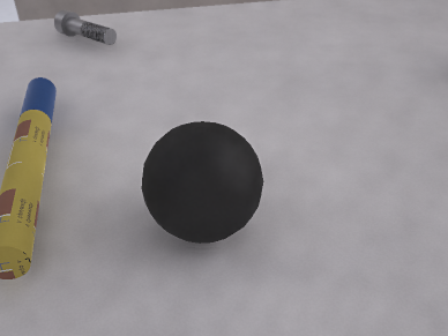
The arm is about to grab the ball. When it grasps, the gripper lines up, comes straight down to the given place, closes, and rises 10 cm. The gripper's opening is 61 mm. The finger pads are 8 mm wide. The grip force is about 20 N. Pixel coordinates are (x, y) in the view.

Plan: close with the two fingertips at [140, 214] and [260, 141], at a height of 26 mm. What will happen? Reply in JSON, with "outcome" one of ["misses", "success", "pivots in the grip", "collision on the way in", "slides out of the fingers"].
{"outcome": "success"}
